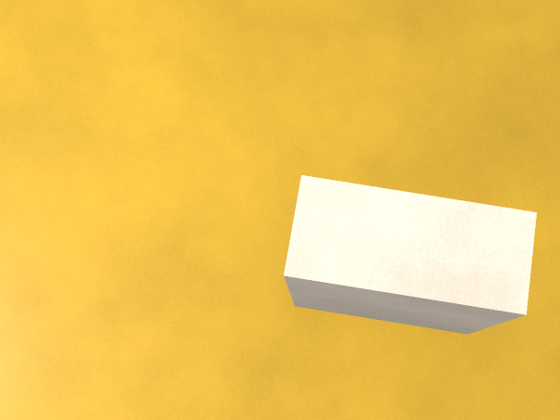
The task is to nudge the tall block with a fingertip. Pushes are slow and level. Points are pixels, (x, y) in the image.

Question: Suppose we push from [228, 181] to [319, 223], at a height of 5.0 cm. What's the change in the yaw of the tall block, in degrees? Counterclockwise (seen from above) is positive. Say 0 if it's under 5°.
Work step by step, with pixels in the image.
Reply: In the image, it goes mostly right.
The center of mass is at [397, 266]. Projected to the push's height, it's at [400, 261].
The push's line passes through the center of mass.
Pushing right, through the center of mass, slides it with almost no turn.
Answer: 0
